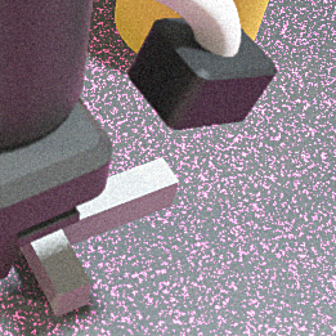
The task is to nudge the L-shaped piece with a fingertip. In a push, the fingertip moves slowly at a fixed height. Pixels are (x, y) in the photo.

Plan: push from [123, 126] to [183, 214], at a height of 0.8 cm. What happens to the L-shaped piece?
It slides, and turns clockwise by about 30° (seen from above).

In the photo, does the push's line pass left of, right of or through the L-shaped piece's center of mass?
Right of it

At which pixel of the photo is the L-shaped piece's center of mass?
[85, 226]

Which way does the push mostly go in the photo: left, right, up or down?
down
